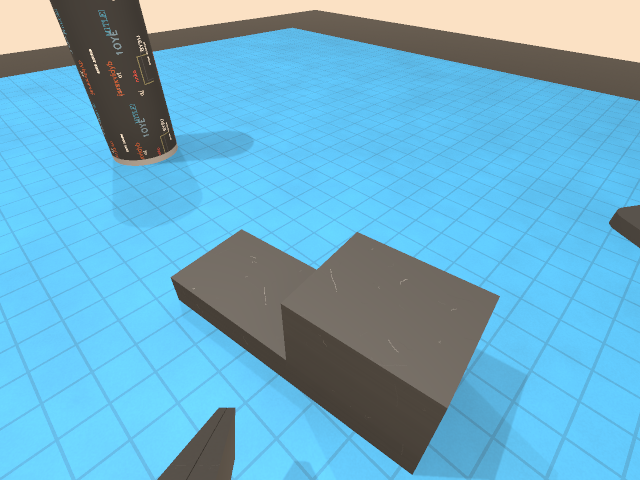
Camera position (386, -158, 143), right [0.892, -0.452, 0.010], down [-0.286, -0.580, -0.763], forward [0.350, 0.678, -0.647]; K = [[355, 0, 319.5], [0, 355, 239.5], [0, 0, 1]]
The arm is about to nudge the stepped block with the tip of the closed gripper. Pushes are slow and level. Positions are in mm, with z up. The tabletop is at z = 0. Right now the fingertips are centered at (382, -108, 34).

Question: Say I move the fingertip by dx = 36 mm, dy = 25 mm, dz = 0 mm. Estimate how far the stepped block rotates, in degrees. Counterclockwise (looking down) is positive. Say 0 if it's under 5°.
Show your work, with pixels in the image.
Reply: The push goes from (228, 430) to (304, 321).
In the image, it goes mostly up.
The center of mass is at (339, 326). Projected to the push's height, it's at (340, 305).
The push's line passes left of the center of mass.
Pushing up, left of the center of mass, turns it clockwise.
Answer: -9

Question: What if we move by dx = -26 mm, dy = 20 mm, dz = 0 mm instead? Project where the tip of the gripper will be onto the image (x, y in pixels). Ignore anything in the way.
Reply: (124, 410)
